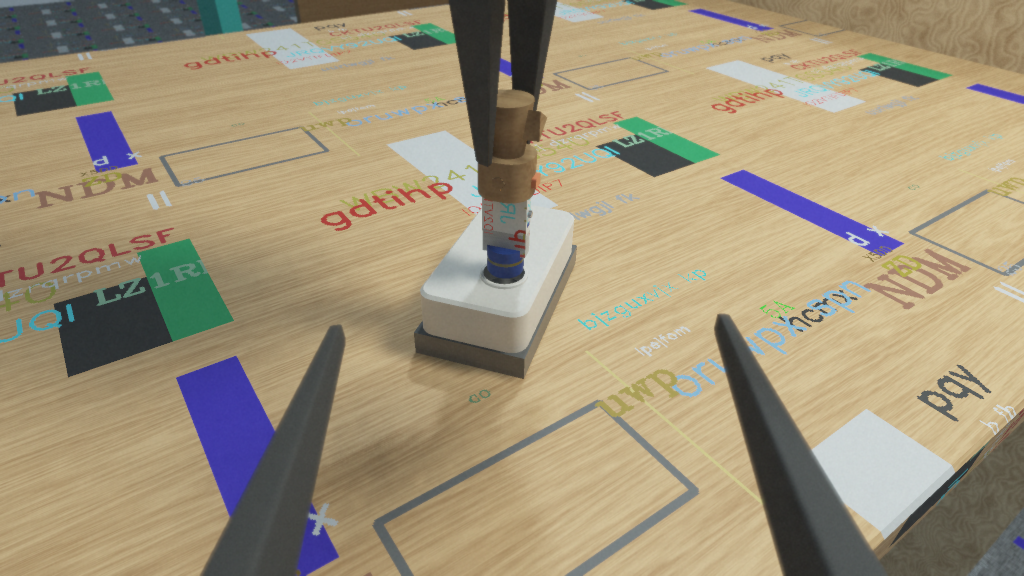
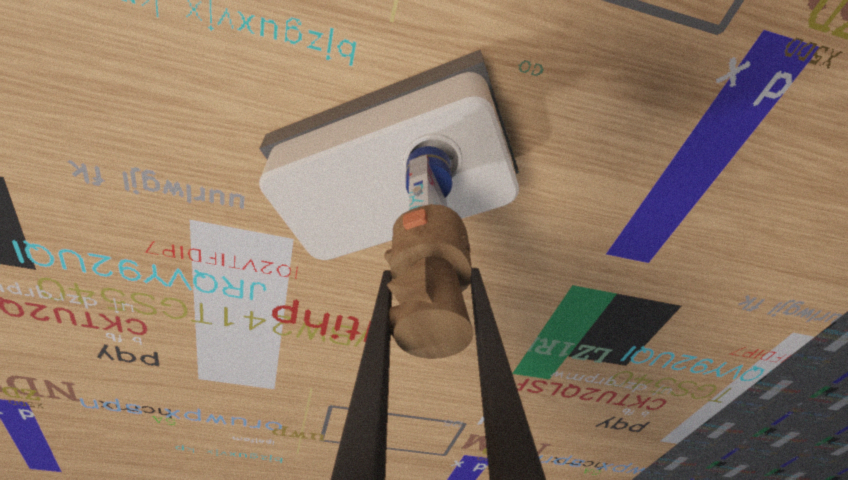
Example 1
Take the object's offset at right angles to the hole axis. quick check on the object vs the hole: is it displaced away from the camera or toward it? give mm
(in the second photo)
away from the camera, 0.6 mm

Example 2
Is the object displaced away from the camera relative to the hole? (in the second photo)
Yes

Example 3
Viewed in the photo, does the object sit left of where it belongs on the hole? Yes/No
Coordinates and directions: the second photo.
Yes

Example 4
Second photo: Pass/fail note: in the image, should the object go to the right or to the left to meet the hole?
To the right

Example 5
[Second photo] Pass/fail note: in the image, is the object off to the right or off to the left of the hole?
Off to the left
